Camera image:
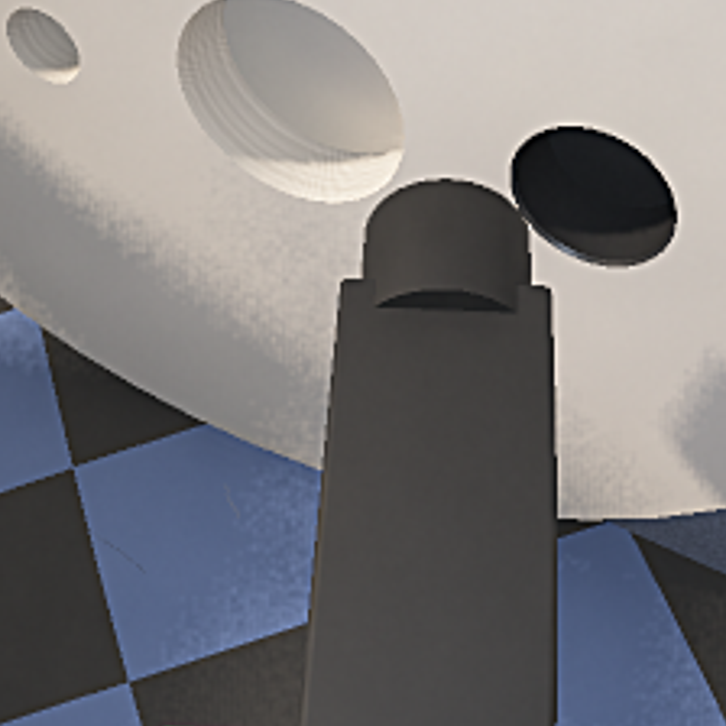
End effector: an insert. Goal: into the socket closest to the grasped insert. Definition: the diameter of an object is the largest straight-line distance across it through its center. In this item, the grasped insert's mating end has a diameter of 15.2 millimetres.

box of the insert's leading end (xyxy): [369, 179, 525, 280]
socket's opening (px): (591, 199)
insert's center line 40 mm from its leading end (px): (431, 648)
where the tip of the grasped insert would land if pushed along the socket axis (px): (495, 161)
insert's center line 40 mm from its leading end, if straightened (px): (221, 581)
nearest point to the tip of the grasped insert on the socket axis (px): (550, 275)
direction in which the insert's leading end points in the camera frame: [0.08, -0.93, 0.37]
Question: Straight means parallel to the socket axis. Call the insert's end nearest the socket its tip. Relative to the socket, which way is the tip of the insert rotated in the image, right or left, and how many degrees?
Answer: Left, 23.4 degrees
